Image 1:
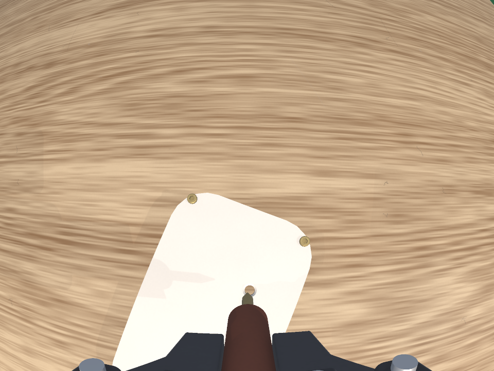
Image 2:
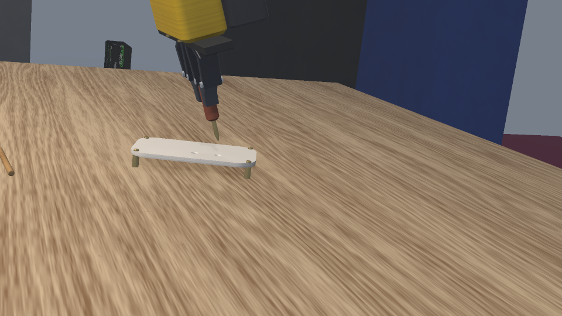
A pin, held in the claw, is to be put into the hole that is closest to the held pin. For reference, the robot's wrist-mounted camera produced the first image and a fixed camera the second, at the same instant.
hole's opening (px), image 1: (249, 290)
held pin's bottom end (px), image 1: (247, 293)
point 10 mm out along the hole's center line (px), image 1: (249, 292)
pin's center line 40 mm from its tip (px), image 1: (248, 365)
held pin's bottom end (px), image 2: (218, 141)
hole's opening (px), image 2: (217, 155)
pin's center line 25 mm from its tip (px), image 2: (211, 111)
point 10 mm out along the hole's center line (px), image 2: (218, 143)
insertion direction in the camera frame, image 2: [-0.11, 0.97, 0.23]
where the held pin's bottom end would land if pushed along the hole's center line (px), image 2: (217, 155)
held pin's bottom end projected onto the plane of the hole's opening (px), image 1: (247, 291)
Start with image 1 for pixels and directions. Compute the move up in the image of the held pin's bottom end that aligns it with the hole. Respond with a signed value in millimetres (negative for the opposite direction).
0.3
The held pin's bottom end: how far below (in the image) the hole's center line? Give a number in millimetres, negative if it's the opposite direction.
0.3
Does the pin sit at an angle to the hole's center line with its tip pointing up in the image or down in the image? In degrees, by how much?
up, 19°
